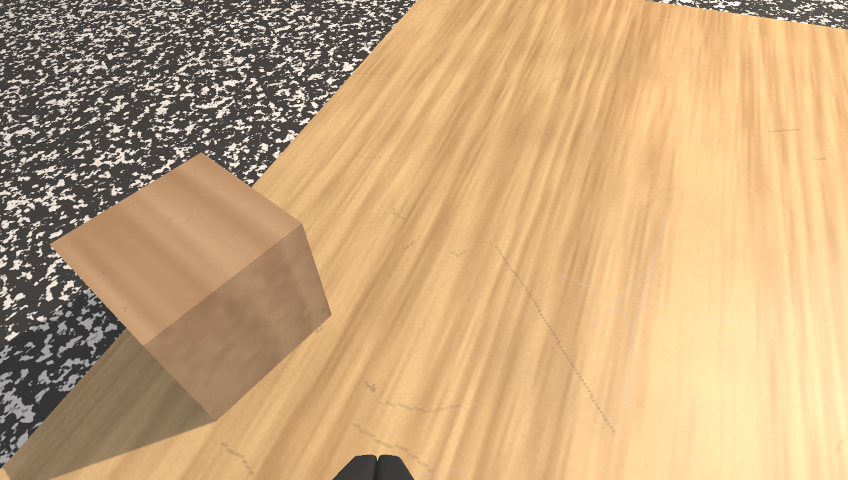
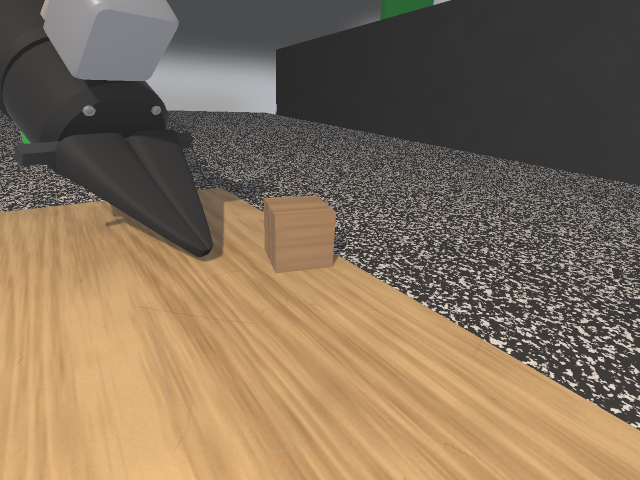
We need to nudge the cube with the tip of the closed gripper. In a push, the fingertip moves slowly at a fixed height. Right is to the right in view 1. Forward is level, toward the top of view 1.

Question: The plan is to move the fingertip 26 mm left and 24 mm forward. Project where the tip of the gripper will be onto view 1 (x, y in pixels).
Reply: (253, 337)

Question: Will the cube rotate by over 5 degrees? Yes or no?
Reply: No
